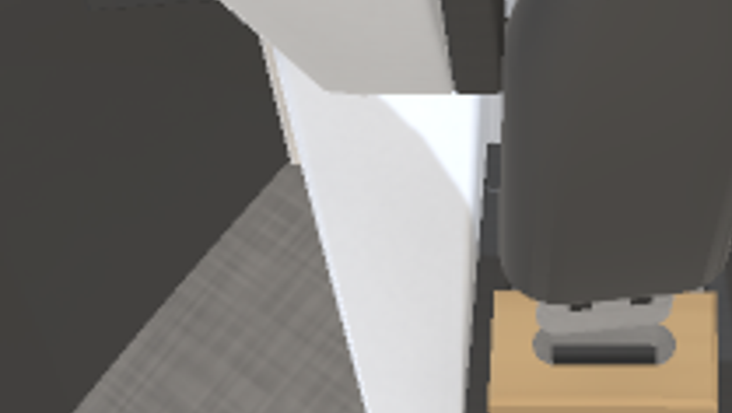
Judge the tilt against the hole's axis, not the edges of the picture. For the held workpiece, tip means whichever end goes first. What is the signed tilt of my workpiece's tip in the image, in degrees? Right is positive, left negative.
-5°
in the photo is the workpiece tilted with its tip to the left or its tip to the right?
left
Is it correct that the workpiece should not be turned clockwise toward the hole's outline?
No
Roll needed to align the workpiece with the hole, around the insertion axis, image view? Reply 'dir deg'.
cw 10
